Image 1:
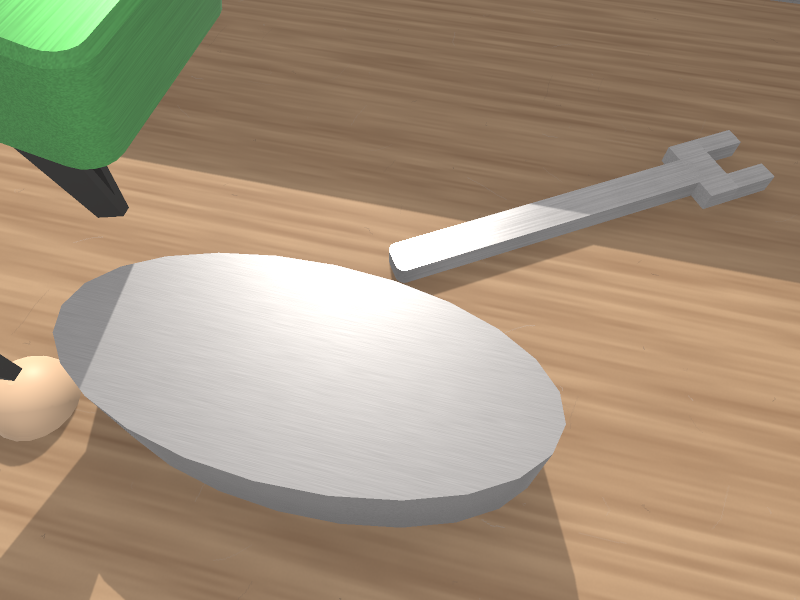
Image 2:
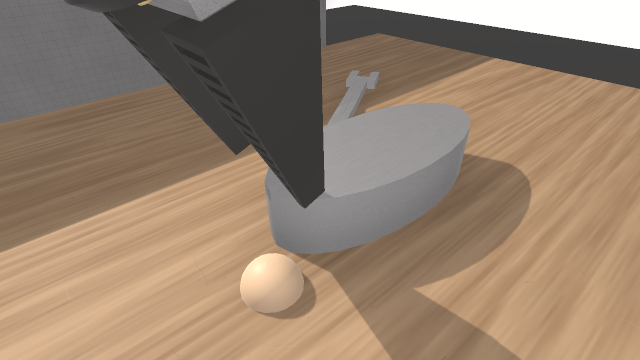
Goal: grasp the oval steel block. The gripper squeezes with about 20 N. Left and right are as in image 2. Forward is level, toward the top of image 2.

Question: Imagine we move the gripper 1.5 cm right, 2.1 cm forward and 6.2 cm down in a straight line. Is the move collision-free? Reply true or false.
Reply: false
